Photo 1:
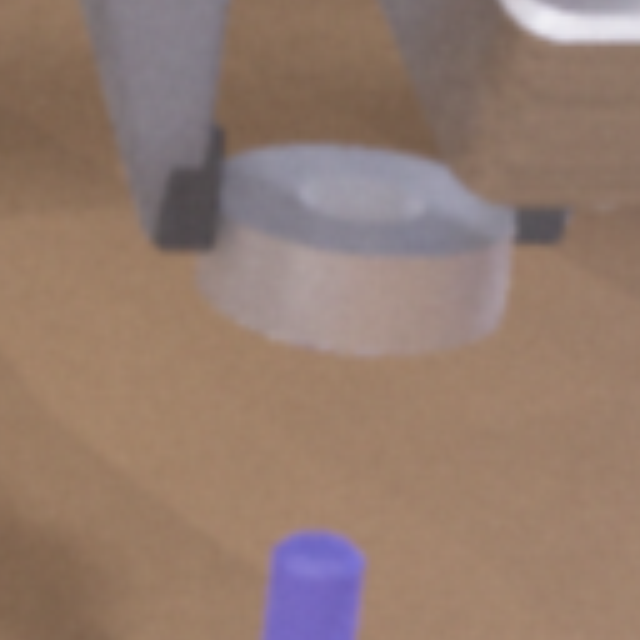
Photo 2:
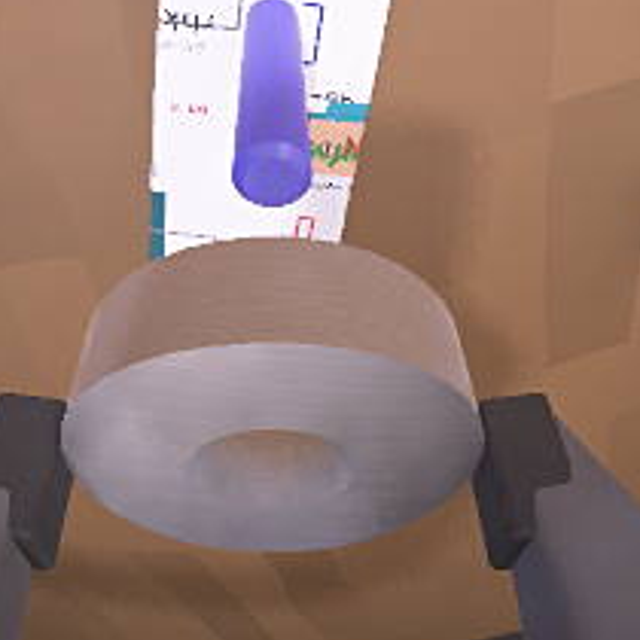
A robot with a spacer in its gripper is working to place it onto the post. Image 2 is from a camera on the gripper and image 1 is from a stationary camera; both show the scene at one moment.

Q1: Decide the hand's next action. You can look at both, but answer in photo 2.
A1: It's lined up and straight, so slide it straight on.
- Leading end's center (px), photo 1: (349, 294)
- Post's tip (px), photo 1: (319, 546)
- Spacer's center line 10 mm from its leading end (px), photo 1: (359, 212)
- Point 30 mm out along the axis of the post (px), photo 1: (346, 309)
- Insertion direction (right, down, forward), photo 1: [-0.12, 0.88, 0.45]
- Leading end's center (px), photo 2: (272, 371)
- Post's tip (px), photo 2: (272, 182)
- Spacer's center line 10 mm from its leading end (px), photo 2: (272, 459)
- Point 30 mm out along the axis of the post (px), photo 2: (272, 358)
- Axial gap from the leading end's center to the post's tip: 32.0 mm
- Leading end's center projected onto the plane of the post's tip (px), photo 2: (272, 180)
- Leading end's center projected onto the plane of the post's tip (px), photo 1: (320, 547)
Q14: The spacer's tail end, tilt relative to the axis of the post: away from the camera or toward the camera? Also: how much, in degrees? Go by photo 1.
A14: 0°
